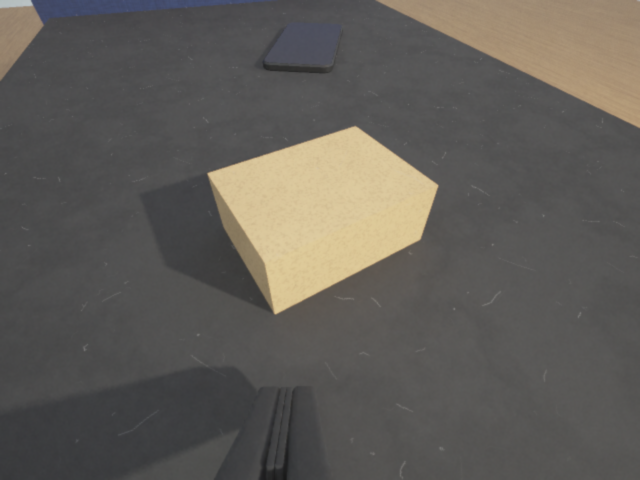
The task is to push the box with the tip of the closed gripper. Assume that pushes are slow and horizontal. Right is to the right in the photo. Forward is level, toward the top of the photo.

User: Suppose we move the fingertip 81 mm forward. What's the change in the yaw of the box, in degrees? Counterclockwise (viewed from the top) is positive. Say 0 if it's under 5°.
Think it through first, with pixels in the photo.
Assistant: The push goes from (287, 408) to (299, 232).
In the photo, it goes mostly up.
The center of mass is at (320, 208). Projected to the push's height, it's at (320, 213).
The push's line passes left of the center of mass.
Pushing up, left of the center of mass, turns it clockwise.
Answer: -28

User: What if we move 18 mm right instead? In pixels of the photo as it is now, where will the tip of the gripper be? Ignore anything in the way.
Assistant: (342, 408)
